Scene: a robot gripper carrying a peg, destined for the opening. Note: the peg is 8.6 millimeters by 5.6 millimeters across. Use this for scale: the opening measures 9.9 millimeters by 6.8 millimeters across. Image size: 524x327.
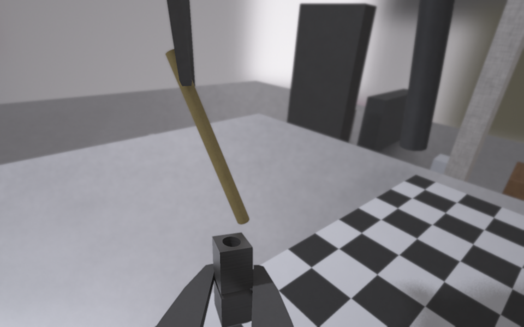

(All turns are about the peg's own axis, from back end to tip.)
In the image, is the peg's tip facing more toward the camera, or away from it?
away

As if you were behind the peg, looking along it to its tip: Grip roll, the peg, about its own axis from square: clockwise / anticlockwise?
anticlockwise

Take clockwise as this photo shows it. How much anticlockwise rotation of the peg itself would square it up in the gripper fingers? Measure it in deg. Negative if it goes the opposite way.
-10
